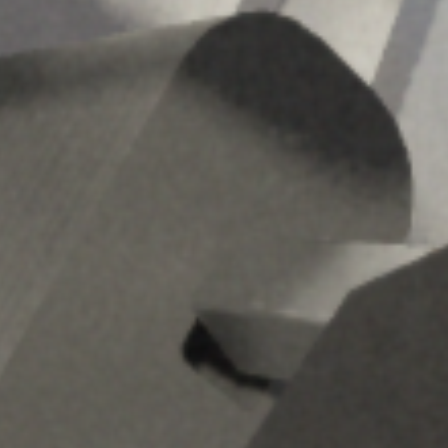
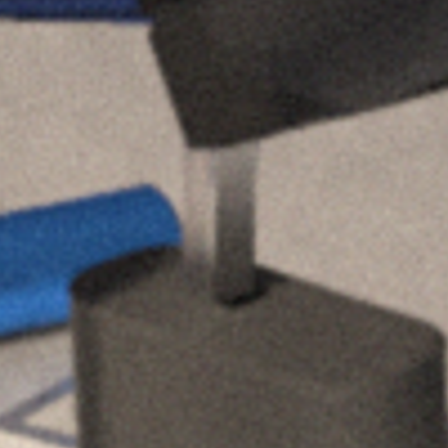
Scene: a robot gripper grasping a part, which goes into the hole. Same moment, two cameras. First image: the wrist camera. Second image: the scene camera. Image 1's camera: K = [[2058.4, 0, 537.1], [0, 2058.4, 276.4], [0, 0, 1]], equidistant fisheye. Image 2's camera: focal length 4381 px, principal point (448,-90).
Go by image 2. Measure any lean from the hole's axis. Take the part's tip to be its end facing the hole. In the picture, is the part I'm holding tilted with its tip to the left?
Yes
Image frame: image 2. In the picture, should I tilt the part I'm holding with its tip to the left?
No
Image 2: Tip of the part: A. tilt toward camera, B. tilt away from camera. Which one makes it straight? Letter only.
A
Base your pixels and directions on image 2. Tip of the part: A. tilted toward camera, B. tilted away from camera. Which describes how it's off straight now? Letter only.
B
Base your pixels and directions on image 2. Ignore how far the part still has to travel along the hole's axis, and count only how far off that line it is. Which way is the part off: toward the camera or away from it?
Away from the camera, 1.1 mm.
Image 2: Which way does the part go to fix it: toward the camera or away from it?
Toward the camera, 1.1 mm.
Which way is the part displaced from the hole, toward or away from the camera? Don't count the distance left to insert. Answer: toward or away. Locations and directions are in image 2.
away
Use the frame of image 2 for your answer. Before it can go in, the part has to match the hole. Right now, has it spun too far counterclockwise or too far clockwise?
clockwise
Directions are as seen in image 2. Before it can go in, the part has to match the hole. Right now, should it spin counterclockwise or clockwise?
counterclockwise
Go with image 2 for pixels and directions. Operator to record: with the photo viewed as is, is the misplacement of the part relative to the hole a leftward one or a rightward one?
Leftward
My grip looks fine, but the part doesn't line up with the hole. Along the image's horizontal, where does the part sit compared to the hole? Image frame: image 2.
To the left of it.
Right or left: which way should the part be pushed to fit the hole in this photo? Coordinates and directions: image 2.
It should be pushed to the right.
